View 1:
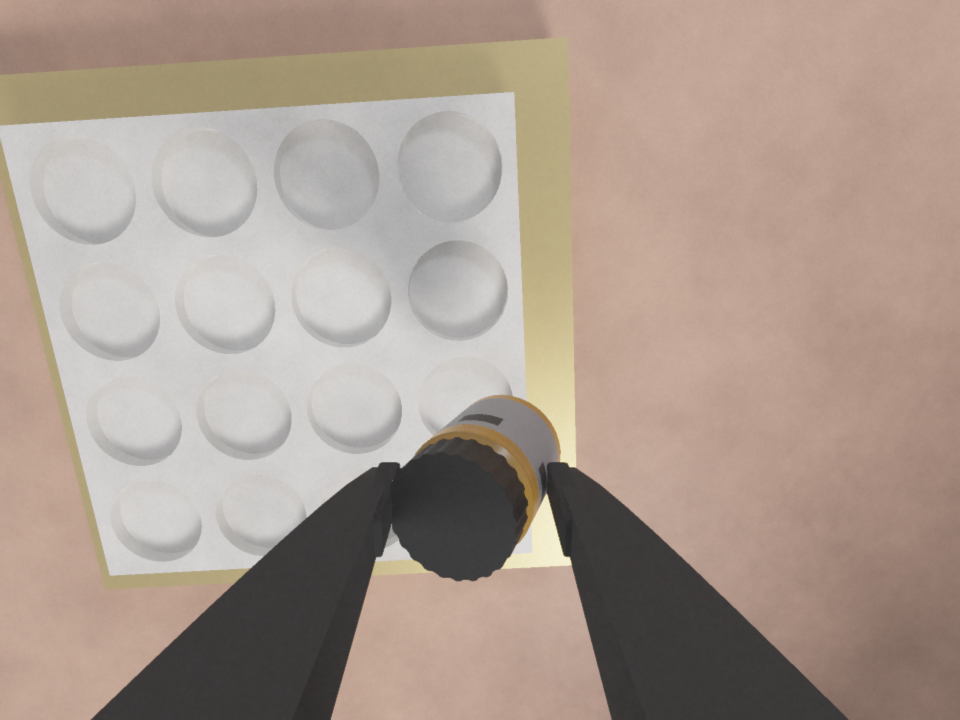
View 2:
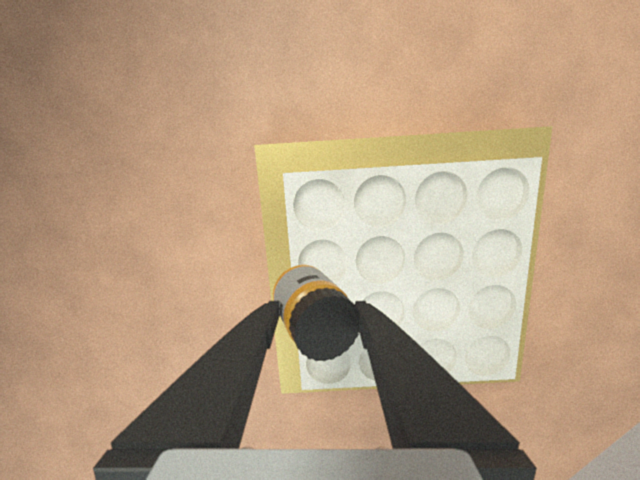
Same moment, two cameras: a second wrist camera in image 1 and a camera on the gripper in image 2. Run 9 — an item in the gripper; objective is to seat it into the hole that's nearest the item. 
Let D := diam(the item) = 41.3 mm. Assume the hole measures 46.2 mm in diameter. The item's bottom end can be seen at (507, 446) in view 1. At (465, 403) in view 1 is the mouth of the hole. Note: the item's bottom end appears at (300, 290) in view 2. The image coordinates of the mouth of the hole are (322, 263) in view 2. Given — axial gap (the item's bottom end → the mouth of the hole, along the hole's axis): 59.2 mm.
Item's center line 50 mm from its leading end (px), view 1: (457, 508)
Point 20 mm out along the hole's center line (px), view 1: (464, 417)
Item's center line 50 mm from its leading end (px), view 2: (325, 324)
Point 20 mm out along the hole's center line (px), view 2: (322, 270)
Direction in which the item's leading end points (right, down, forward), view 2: [-0.34, -0.23, 0.91]
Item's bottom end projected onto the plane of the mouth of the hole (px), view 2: (304, 266)
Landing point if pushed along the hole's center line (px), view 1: (500, 398)
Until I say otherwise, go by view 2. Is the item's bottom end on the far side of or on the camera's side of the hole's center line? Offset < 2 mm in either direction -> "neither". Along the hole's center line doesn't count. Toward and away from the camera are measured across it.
Far side
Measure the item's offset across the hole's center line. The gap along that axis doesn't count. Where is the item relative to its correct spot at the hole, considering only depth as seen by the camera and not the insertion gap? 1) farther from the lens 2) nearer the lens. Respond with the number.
1
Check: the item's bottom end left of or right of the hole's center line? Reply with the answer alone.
Left
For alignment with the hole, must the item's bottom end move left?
No
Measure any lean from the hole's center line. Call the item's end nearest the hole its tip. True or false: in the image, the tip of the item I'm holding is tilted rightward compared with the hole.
False
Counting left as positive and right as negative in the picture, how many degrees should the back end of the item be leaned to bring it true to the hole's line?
19.9°
